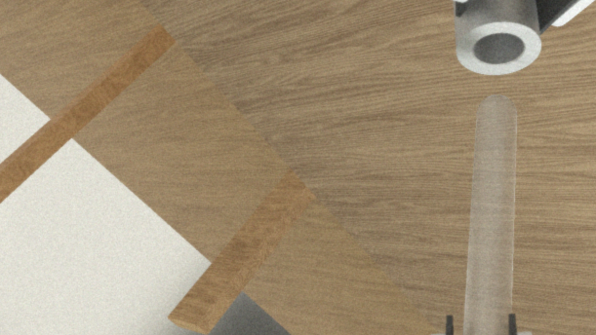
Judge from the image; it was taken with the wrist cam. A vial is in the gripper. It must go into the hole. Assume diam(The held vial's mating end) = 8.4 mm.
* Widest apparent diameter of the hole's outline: 51 px
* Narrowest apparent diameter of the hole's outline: 31 px
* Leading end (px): (497, 98)
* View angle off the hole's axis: 53°
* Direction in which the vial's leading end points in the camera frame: [0.05, -0.89, 0.45]

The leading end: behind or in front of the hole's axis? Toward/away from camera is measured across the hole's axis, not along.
Behind

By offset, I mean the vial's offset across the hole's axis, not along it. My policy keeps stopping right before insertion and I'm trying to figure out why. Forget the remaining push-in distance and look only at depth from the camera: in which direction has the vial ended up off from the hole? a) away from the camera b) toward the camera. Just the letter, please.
a
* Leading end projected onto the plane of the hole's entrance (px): (493, 55)

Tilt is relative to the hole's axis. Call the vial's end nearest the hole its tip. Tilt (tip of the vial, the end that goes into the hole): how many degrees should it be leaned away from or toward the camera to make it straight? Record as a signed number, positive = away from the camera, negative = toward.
-3°

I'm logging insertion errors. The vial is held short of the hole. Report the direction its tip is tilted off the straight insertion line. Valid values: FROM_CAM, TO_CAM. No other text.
FROM_CAM
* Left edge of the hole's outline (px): (473, 52)
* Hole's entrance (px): (498, 50)

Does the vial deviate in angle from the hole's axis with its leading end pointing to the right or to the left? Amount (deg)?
Right, 6°

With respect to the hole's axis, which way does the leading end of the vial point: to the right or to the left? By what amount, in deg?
Right, 6°
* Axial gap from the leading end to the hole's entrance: 11.1 mm
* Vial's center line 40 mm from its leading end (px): (489, 279)
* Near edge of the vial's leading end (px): (497, 93)
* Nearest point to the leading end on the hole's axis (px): (503, 94)
